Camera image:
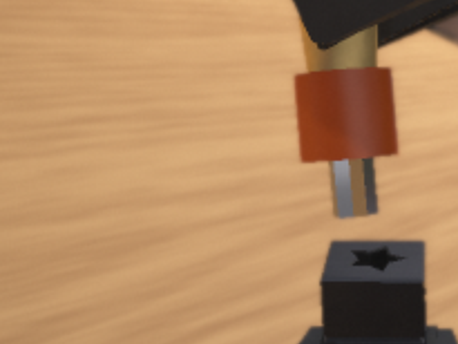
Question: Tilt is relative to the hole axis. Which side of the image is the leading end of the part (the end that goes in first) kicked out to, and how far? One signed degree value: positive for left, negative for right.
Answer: -4°
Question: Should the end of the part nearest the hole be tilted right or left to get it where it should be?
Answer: left
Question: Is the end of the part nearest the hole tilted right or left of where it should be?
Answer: right
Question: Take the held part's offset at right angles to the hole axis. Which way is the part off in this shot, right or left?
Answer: It's off to the left.
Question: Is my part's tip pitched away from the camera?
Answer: No.
